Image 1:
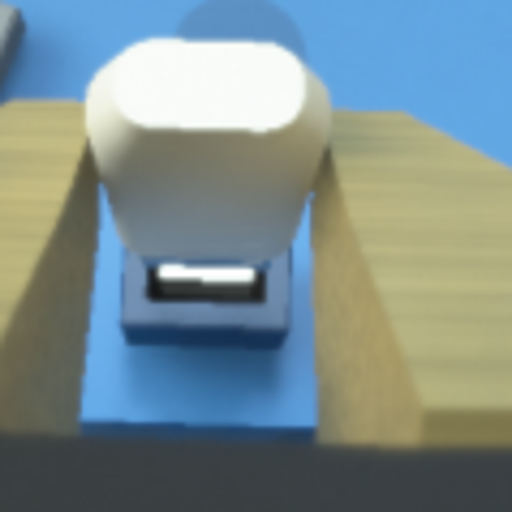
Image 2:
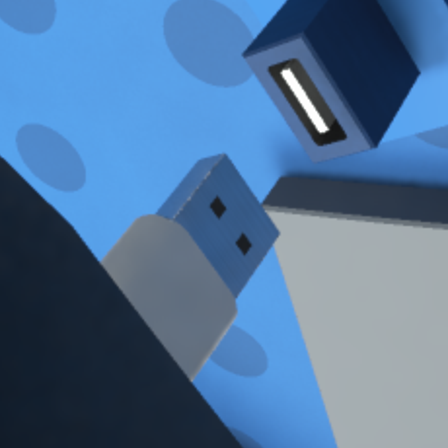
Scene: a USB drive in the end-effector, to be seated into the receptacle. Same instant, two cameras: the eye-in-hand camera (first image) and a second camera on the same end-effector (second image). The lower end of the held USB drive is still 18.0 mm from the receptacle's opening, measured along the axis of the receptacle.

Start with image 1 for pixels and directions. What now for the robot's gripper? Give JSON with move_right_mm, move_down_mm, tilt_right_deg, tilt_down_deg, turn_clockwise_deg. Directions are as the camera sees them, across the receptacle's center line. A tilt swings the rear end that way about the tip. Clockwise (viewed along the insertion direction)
{"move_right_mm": 0.1, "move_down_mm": 0.2, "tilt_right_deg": 0, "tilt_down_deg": 0, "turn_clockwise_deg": 0}
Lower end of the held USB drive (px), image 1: (206, 245)
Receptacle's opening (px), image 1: (206, 279)
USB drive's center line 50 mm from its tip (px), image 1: (208, 92)
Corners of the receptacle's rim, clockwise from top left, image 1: (146, 253), (267, 257), (266, 305), (144, 301)
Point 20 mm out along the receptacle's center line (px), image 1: (207, 243)
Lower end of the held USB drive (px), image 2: (240, 196)
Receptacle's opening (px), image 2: (307, 103)
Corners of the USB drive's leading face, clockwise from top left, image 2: (197, 158), (226, 151), (282, 233), (253, 238)
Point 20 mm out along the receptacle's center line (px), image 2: (233, 206)
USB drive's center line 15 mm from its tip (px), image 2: (173, 286)
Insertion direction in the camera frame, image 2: [0.55, -0.52, 0.65]
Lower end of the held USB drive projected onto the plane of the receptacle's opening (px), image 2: (306, 104)
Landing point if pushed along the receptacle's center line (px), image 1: (205, 277)

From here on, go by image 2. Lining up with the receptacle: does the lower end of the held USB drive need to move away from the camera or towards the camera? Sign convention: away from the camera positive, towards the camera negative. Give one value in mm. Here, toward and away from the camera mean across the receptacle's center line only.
-0.3

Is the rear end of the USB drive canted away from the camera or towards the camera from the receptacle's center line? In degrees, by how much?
0°
